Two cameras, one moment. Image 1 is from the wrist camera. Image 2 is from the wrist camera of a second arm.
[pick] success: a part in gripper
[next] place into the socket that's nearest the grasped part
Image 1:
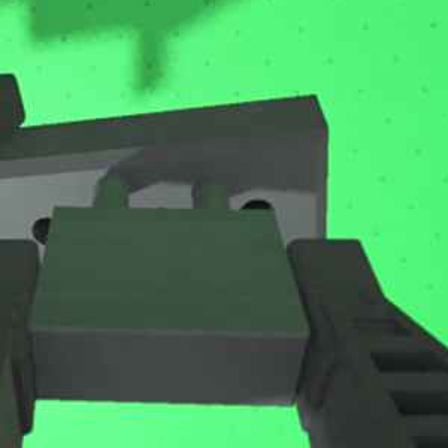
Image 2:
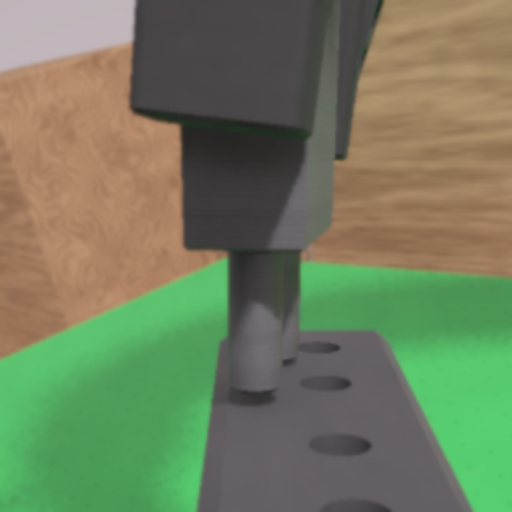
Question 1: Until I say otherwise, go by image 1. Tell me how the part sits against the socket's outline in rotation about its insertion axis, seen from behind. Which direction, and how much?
Clockwise, 9 degrees
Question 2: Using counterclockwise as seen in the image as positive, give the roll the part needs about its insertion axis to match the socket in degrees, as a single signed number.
9
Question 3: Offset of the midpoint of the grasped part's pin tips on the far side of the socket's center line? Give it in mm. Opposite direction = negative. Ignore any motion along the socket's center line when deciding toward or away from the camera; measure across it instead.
-6.4
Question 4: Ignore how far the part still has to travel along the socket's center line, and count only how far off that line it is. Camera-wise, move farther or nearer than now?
Farther
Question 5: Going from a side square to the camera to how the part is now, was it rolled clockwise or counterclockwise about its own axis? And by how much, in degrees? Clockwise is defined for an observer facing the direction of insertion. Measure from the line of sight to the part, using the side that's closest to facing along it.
Clockwise, 4 degrees
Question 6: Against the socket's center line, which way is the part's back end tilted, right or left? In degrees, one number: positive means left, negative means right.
-4
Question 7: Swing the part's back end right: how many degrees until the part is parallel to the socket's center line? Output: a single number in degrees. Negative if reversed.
-4
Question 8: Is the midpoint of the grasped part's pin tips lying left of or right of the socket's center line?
Left
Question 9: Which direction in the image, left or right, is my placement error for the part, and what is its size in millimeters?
Left, 8.8 mm
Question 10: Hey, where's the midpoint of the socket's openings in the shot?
(209, 218)
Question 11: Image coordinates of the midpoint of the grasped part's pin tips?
(160, 189)
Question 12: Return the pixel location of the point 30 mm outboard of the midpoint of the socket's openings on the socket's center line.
(211, 331)
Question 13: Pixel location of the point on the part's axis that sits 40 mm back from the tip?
(165, 349)
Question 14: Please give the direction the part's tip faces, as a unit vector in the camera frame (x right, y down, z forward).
[0.03, -0.58, 0.82]
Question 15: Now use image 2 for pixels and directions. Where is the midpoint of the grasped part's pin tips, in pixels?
(265, 373)
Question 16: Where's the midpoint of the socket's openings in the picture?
(321, 364)
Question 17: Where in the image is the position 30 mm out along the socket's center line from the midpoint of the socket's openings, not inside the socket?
(329, 114)
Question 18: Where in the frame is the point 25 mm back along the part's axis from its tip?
(268, 154)
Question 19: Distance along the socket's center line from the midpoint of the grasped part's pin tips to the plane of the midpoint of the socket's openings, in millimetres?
1.1 mm
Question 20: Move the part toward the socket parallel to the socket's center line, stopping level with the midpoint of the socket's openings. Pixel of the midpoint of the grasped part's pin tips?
(265, 381)
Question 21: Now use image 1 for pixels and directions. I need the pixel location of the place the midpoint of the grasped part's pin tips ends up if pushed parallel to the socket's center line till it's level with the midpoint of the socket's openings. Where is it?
(160, 186)
